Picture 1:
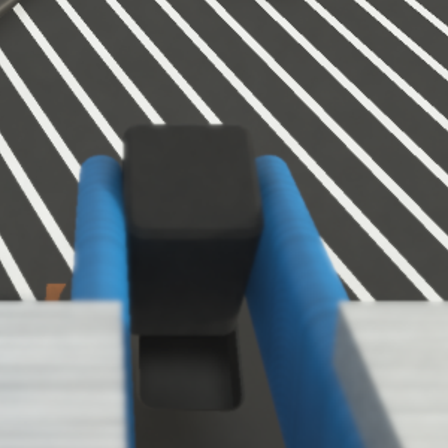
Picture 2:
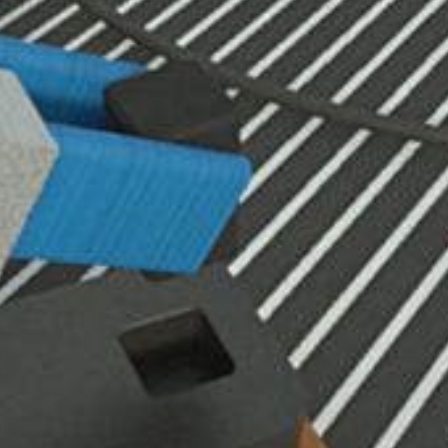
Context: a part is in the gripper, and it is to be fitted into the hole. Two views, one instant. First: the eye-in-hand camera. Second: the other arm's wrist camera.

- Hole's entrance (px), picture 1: (188, 357)
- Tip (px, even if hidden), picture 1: (176, 283)
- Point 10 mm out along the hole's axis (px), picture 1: (193, 329)
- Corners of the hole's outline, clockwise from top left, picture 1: (138, 309), (233, 310), (243, 408), (139, 406)
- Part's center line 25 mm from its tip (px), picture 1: (189, 191)
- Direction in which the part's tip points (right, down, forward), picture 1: [0.00, 0.66, 0.75]
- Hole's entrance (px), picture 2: (176, 350)
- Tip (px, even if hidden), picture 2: (175, 240)
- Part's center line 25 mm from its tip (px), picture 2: (171, 118)
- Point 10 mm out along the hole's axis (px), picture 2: (177, 311)
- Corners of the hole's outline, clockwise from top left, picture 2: (115, 331), (199, 305), (239, 370), (151, 399)
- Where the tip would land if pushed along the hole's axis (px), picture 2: (173, 335)
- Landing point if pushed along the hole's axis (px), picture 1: (168, 351)

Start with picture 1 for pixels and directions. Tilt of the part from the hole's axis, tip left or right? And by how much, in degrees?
Left, 1°

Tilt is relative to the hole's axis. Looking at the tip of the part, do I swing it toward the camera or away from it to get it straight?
Toward

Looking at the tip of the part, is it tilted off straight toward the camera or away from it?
Away

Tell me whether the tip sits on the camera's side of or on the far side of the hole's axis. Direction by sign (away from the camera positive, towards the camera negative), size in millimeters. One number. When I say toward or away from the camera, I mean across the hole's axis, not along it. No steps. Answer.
0
